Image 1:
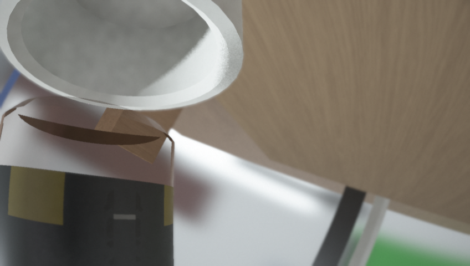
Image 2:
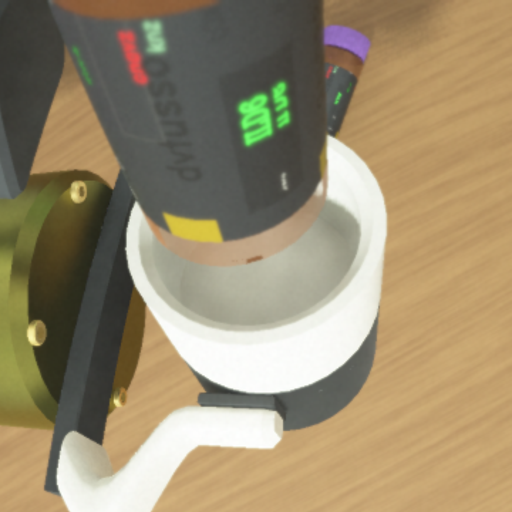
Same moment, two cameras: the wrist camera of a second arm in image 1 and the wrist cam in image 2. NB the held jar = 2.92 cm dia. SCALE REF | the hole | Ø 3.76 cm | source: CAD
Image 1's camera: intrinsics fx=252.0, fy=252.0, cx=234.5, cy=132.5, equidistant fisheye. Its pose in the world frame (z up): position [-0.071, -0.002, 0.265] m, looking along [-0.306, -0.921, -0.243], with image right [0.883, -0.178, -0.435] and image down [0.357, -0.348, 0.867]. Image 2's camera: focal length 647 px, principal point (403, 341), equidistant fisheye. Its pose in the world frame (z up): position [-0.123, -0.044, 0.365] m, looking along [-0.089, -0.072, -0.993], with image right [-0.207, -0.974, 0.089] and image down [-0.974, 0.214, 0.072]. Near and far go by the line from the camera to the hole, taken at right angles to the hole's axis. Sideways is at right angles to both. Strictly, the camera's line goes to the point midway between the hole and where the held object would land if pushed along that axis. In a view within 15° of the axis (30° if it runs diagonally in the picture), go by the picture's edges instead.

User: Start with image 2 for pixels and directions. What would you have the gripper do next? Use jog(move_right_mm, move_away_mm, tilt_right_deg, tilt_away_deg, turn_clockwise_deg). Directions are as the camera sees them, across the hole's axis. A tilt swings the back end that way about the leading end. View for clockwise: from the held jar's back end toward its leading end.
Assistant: jog(1.5, 1.7, 0, 0, 0)
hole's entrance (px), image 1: (113, 64)
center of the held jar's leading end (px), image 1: (88, 127)
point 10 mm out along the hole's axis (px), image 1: (103, 117)
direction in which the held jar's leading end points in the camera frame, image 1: [-0.01, -0.96, 0.27]
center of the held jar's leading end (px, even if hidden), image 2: (236, 191)
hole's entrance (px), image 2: (253, 221)
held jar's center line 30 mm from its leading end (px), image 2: (202, 48)
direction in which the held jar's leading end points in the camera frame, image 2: [-0.07, 0.38, 0.92]
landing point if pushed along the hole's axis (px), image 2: (246, 231)
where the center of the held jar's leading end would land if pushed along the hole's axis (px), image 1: (101, 62)

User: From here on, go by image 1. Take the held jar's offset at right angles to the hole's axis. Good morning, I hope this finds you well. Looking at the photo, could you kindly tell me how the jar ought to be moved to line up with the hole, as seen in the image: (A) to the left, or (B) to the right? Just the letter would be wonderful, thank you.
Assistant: B

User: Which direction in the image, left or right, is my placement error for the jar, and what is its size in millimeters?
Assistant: Left, 2 mm
